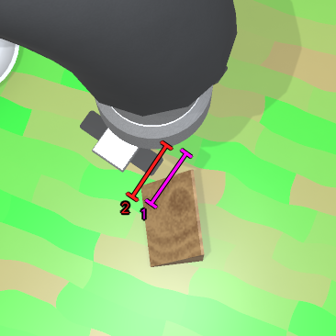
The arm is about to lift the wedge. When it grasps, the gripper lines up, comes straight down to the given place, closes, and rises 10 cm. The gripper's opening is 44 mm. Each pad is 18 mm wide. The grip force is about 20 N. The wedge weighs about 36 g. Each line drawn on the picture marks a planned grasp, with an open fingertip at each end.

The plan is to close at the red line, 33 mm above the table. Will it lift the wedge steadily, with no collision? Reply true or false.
false
